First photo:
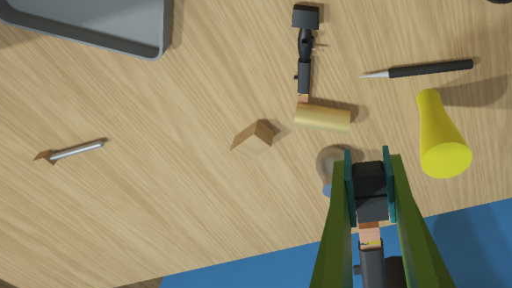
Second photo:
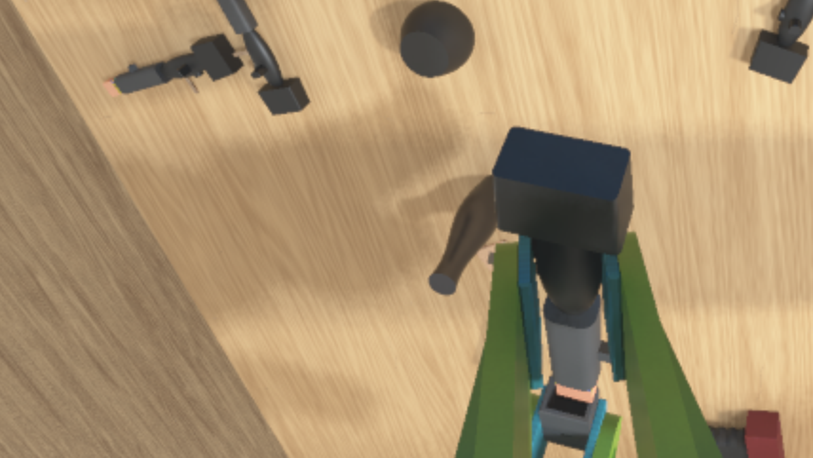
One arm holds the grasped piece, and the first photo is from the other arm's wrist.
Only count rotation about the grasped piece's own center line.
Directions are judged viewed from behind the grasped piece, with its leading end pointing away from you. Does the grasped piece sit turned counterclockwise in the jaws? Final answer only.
no
